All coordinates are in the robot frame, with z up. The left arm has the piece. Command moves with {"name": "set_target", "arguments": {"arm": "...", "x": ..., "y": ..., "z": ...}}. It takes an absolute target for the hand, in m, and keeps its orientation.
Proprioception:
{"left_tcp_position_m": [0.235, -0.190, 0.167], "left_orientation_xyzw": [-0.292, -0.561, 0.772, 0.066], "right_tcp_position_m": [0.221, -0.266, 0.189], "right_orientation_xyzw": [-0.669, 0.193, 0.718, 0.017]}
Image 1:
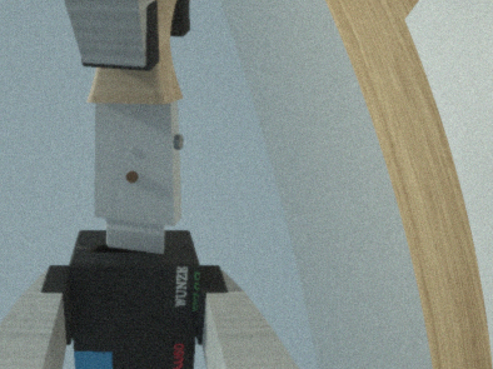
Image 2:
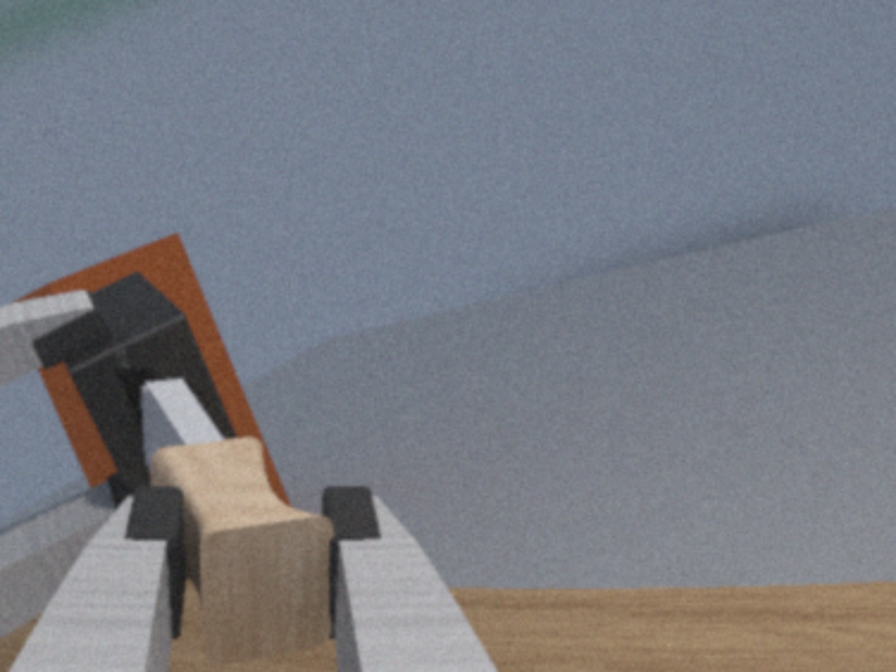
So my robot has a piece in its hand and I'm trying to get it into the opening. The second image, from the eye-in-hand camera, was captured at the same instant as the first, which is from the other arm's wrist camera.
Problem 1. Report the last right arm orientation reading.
[-0.669, 0.193, 0.718, 0.017]
